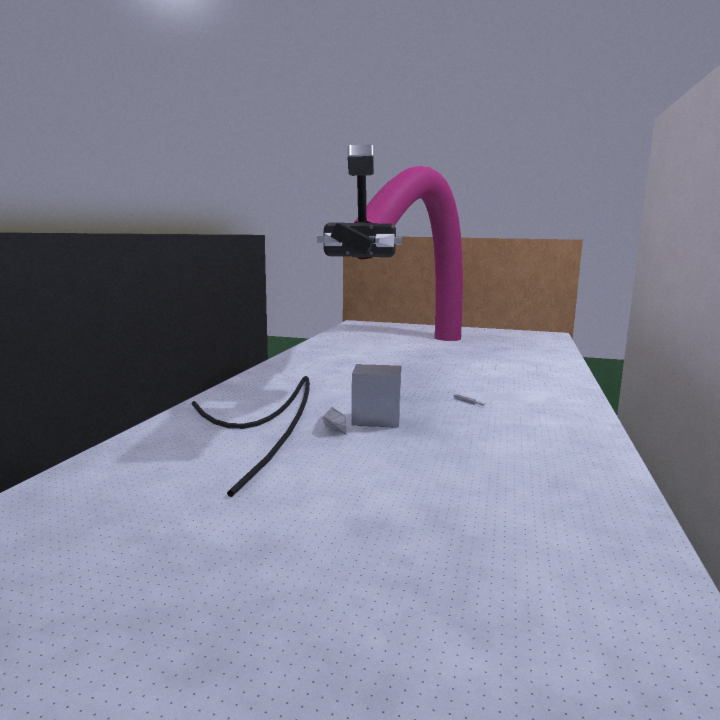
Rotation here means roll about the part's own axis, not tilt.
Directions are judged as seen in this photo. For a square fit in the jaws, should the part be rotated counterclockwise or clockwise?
counterclockwise
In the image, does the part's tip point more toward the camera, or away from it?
toward
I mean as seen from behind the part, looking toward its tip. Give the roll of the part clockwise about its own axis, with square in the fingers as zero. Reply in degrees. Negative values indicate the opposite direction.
-26
